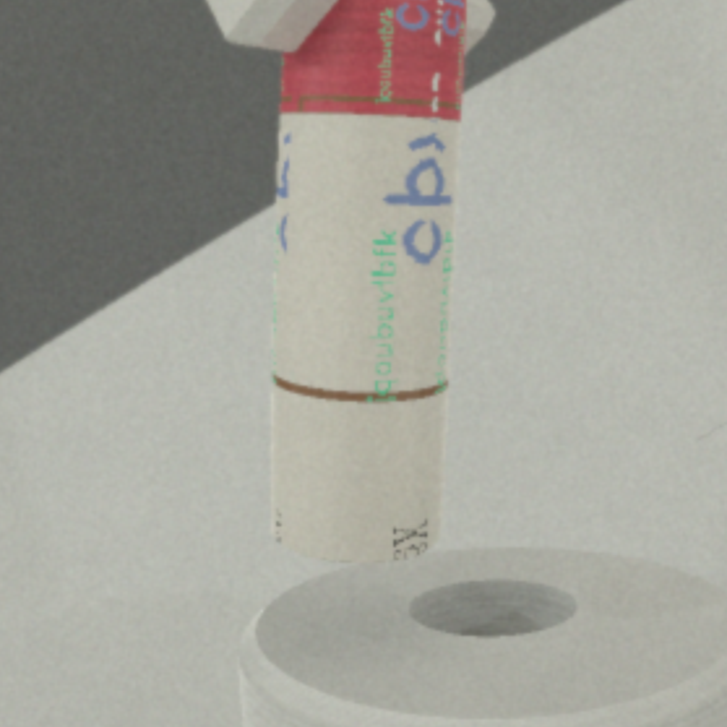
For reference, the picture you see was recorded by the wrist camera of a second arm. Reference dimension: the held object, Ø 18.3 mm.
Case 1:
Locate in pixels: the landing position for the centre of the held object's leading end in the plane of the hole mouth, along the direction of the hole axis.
(360, 629)
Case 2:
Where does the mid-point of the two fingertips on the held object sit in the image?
(381, 38)
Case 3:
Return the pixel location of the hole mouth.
(492, 606)
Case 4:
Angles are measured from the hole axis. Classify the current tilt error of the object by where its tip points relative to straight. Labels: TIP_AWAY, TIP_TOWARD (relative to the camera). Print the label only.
TIP_AWAY
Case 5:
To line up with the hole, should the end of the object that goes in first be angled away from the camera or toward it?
toward
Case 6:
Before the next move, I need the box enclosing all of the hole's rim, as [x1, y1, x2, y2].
[408, 580, 577, 636]
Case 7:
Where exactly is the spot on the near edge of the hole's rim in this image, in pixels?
(499, 636)
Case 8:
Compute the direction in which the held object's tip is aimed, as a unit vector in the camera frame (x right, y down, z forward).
[-0.05, 1.00, 0.08]
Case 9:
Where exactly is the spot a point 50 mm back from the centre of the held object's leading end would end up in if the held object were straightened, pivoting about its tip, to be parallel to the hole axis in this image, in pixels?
(343, 64)
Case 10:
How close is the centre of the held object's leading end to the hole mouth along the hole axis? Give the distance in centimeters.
1.12 cm
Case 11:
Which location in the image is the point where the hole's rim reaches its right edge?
(576, 601)
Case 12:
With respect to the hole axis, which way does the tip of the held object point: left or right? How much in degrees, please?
Left, 3.9°
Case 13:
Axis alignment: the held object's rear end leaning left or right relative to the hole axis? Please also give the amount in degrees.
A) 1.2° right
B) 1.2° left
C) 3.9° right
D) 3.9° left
C
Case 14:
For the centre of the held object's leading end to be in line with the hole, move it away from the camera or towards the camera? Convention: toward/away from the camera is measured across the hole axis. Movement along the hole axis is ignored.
Away
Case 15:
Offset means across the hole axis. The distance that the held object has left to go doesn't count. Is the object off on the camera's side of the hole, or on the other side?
the camera's side
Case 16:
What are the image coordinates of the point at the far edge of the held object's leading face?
(360, 505)
